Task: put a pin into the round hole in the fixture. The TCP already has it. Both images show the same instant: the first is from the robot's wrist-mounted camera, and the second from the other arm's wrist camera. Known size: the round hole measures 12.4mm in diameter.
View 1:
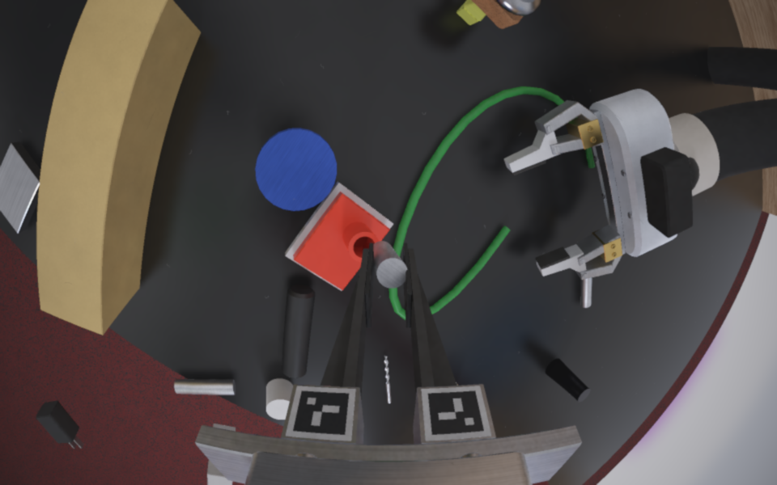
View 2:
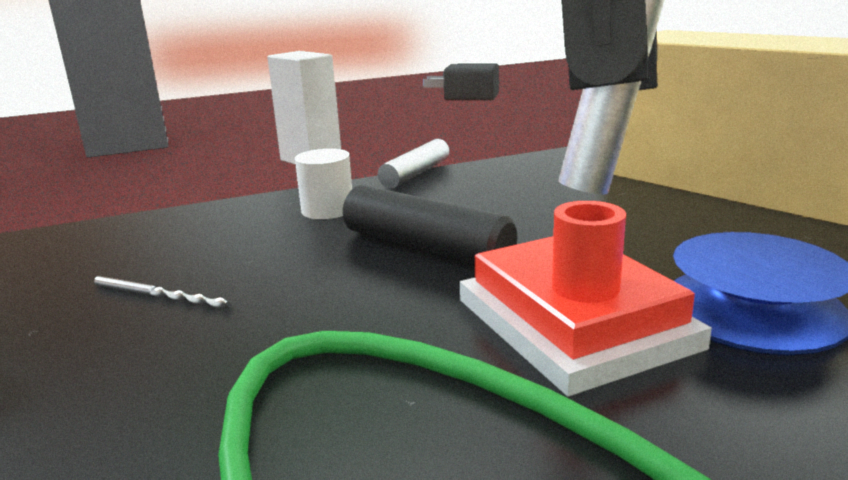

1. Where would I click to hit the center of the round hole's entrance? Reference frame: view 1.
[364, 247]
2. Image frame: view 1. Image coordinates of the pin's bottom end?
[381, 252]
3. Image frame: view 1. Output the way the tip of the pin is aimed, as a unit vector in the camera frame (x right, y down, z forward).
[-0.10, -0.14, 0.98]
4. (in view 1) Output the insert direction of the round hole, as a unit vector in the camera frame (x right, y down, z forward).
[-0.28, -0.31, 0.91]
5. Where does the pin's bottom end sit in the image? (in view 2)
[583, 186]
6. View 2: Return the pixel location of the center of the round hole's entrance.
[589, 212]
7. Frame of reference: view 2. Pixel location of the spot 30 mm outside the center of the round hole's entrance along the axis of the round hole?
[596, 92]
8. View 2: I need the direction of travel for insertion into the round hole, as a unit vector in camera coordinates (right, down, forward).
[0.04, 0.92, 0.39]
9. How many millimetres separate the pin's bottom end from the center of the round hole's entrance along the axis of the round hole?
9.1 mm
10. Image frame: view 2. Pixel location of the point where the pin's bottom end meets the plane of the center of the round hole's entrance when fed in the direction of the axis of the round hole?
[581, 222]
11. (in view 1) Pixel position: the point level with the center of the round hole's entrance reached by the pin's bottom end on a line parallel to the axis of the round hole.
[377, 246]
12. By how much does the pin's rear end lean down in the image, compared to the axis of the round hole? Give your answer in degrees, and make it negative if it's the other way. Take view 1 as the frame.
-11
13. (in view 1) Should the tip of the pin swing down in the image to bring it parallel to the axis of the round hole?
no
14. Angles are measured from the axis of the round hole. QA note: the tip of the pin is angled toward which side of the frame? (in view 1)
Right
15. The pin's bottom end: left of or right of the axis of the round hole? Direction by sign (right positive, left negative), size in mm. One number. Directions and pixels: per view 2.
-1.9
